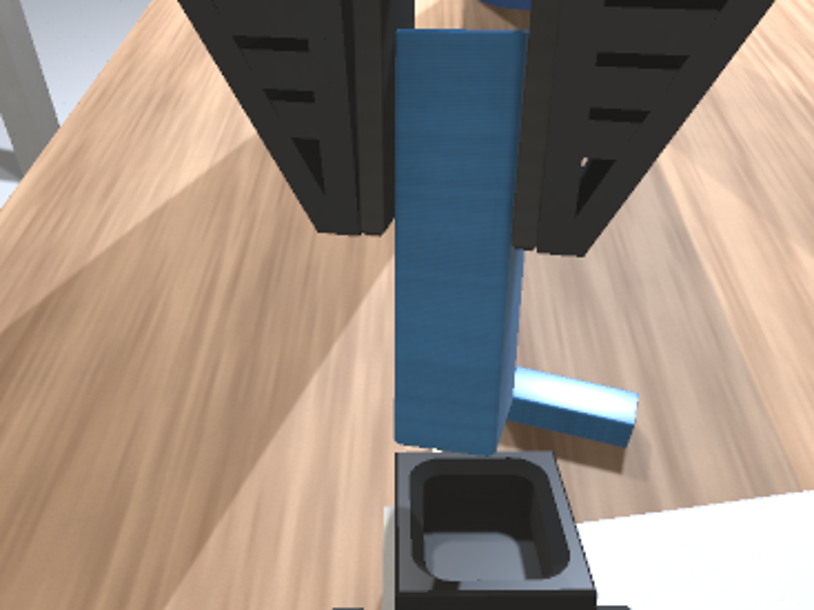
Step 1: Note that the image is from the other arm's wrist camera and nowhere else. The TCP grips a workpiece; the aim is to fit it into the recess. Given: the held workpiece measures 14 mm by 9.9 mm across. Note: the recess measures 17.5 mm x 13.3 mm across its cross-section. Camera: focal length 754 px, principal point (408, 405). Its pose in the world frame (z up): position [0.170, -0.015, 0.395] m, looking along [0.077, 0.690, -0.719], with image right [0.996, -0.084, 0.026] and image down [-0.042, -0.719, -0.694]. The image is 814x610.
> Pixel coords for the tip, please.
(457, 418)

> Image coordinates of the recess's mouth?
(484, 512)

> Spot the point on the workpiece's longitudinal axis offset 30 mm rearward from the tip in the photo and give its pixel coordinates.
(470, 103)

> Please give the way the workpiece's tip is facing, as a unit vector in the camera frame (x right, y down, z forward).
[-0.01, 0.90, 0.45]

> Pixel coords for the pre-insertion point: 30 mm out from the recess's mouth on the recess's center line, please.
(504, 249)

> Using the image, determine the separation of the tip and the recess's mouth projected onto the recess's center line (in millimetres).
12 mm

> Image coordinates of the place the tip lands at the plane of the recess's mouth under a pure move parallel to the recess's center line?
(452, 507)

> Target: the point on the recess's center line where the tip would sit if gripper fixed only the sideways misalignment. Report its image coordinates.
(491, 423)

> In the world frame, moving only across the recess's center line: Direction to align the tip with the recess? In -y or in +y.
-y

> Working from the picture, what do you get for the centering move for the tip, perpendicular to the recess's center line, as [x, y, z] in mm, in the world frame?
[3.3, -1.1, 0.3]

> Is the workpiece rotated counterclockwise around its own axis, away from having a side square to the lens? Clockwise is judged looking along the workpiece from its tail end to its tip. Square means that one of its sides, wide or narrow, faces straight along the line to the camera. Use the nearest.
no

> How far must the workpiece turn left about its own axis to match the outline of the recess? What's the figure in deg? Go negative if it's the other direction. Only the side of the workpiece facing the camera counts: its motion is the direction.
-16

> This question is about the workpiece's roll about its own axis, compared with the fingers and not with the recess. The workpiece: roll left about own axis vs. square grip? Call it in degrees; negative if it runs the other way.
2

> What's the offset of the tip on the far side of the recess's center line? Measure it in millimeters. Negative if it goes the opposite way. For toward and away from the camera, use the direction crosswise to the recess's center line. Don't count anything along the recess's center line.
1

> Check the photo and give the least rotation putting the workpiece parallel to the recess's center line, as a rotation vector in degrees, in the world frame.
[6, -1, 0]

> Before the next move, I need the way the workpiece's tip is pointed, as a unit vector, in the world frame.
[-0.01, -0.34, -0.94]

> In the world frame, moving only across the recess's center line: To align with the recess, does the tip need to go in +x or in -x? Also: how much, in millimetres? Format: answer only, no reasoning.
+x, 3 mm

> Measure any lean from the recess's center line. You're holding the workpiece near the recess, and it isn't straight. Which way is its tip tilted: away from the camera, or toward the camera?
toward

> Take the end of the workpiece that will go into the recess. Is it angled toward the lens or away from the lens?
Toward the lens

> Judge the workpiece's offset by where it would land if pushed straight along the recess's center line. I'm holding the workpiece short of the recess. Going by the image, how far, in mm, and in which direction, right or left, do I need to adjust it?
3 mm, right

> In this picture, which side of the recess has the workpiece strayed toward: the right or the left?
It has strayed toward the left.
